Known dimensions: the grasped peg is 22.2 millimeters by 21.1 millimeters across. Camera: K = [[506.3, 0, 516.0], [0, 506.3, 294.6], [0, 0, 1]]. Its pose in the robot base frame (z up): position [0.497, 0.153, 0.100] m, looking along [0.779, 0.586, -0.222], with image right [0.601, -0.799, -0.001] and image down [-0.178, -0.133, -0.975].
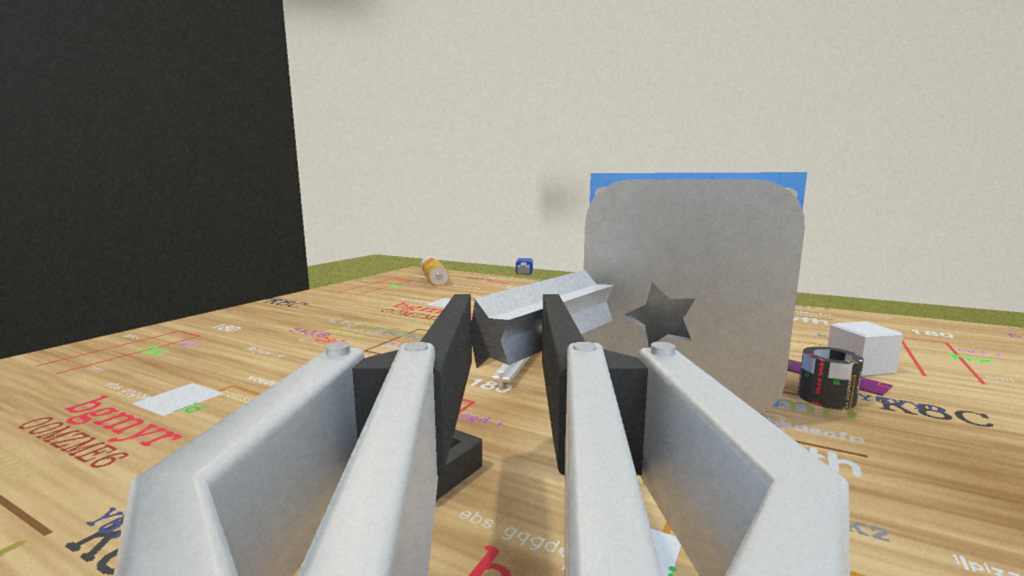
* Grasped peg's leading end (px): (591, 299)
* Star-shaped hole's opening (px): (662, 317)
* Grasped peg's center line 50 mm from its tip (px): (508, 328)
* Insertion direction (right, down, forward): [0.32, -0.21, 0.92]
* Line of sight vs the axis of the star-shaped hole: 14.9°
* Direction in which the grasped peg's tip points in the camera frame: [0.63, -0.18, 0.75]

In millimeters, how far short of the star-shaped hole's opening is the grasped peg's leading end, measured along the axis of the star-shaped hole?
Hard to tell when looking along the axis: roughly 0 to 20 mm. A side view would help.
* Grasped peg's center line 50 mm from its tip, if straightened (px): (560, 335)
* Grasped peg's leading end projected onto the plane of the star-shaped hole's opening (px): (596, 293)

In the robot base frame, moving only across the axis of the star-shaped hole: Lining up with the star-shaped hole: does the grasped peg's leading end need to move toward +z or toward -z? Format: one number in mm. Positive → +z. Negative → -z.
-7.8

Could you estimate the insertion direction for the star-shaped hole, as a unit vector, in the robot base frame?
[0.95, 0.31, 0.00]

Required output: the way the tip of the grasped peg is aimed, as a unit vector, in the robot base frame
[1.00, -0.04, 0.00]

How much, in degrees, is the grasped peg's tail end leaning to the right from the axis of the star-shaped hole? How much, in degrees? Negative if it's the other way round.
-20.4

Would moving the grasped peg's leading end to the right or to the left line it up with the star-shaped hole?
Right

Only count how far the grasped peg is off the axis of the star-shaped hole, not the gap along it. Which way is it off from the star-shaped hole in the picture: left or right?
Left

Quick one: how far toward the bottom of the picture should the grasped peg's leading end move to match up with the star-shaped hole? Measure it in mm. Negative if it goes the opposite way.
+7.7

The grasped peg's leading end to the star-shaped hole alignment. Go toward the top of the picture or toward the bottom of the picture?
Down

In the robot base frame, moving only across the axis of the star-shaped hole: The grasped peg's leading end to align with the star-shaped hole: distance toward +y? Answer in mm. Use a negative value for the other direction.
-24.9

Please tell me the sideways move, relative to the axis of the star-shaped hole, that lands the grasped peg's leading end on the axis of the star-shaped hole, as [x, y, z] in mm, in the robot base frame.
[8.1, -24.9, -7.8]
